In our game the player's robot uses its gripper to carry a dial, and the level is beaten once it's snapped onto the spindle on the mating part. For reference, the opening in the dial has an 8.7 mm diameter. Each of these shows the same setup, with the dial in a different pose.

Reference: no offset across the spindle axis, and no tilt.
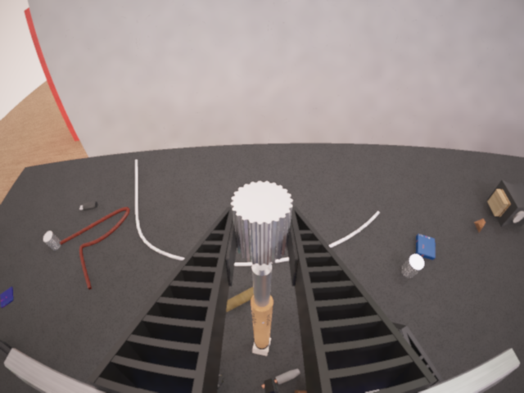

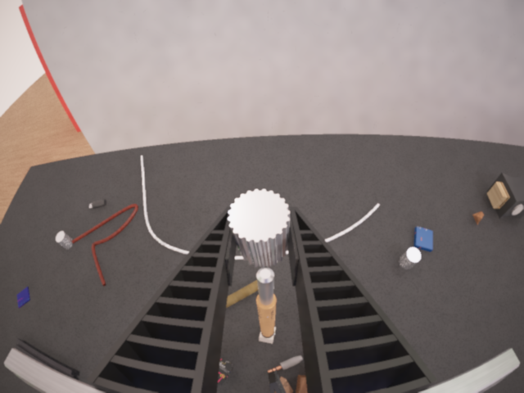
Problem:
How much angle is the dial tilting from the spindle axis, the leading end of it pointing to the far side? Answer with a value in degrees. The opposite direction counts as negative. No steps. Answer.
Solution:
7

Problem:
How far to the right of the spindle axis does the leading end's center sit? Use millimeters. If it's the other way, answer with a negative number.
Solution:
-0.2

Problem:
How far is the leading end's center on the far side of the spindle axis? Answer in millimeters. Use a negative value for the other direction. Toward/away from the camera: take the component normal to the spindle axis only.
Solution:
-1.5
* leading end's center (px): [263, 244]
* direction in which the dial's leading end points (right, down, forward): [0.07, 0.59, 0.81]
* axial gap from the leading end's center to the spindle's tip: 28.8 mm
